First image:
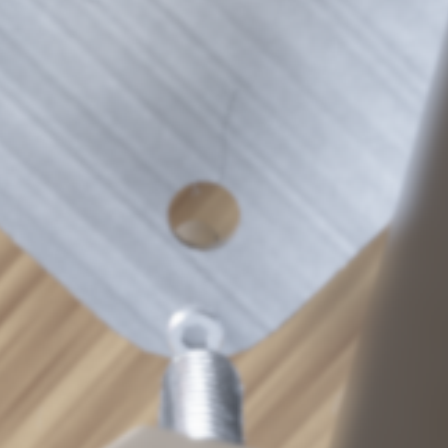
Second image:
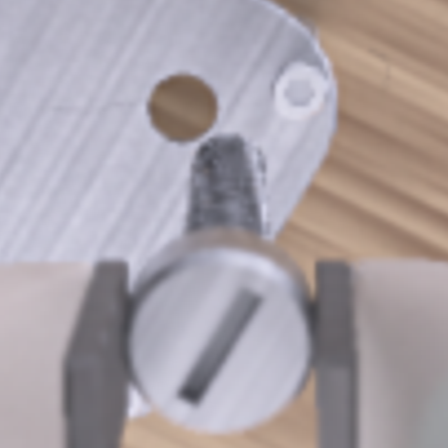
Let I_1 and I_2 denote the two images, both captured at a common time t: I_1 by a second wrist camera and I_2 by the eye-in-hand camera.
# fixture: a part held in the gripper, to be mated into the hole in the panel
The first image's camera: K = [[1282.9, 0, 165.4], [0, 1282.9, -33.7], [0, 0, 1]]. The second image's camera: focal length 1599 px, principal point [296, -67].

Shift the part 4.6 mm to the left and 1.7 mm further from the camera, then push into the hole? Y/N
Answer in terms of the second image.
Yes. It's already straight, so go ahead.
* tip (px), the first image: [202, 384]
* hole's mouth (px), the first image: [203, 216]
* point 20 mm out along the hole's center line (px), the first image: [205, 316]
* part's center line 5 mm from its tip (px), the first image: [201, 420]
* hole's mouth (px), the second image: [182, 108]
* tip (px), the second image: [228, 167]
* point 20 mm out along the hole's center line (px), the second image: [168, 175]
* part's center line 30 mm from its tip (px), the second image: [220, 326]
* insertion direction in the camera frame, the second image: [-0.01, -0.15, 0.99]
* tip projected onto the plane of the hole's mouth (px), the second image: [235, 98]
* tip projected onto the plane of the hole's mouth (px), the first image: [200, 268]
